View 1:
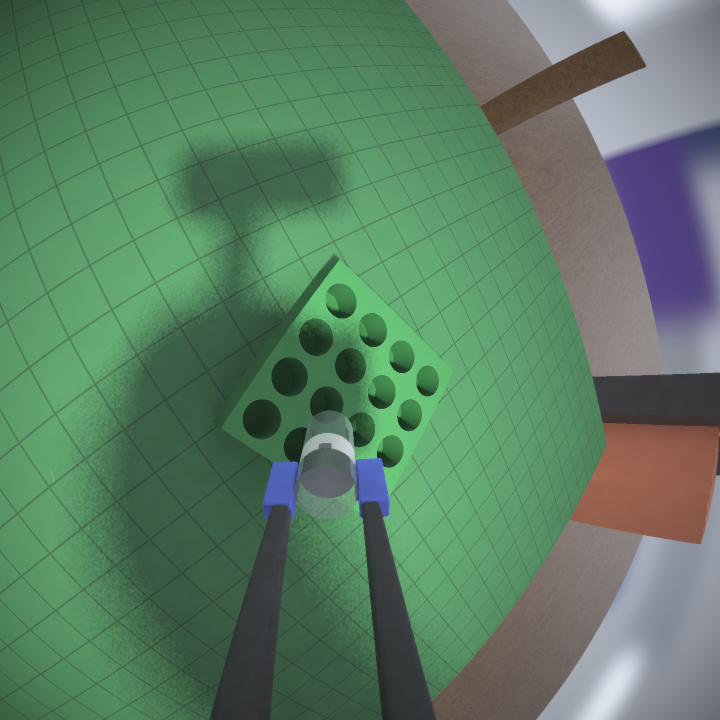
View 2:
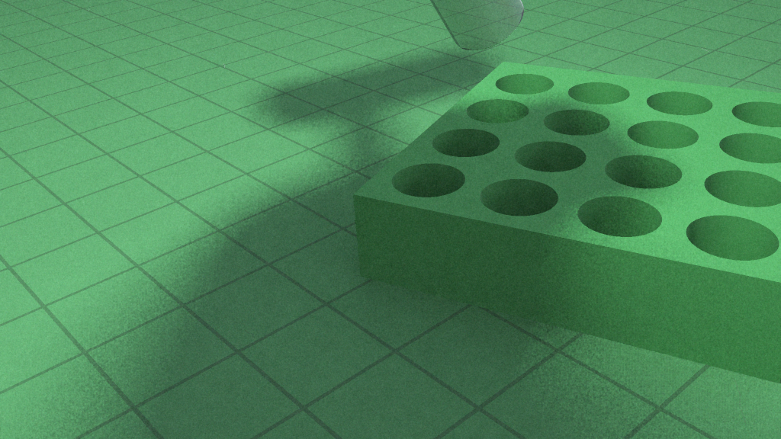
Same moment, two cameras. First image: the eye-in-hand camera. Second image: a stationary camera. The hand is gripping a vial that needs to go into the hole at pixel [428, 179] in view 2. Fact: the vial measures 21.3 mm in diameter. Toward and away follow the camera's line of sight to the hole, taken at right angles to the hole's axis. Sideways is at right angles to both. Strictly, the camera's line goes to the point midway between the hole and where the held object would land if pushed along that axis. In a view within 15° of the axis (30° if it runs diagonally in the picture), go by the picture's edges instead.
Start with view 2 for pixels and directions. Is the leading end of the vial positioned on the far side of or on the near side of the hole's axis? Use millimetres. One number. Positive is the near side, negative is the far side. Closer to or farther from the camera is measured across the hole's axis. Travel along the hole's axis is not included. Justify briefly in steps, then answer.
View 2: tip at (489, 24), hole at (428, 179)
View 1: tip at (329, 431), hole at (262, 419)
Let g be the gap along the axis, d the offset away from view 2's camera, and s the offset to the right in view 2
s ≈ 18.5 mm
In view 2 it looks 42.8 mm out along the axis: 0.89 g + 0.46 d - 0.02 s = 42.8
In view 1 it looks -5.2 mm across the axis (down is positive): -0.99 d - 0.16 s = -5.2
Solving: g = 47.3 mm, d = 2.3 mm
Answer: -2.3
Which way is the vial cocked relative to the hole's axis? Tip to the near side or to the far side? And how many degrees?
far side, 22°
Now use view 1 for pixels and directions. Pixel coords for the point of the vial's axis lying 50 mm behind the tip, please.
(326, 486)
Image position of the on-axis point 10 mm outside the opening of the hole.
(267, 421)
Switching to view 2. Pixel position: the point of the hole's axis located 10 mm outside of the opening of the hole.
(427, 150)
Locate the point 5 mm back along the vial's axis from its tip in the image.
(482, 11)
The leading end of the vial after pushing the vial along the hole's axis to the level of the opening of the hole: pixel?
(488, 175)
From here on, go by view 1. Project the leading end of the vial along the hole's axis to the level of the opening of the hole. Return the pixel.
(292, 420)
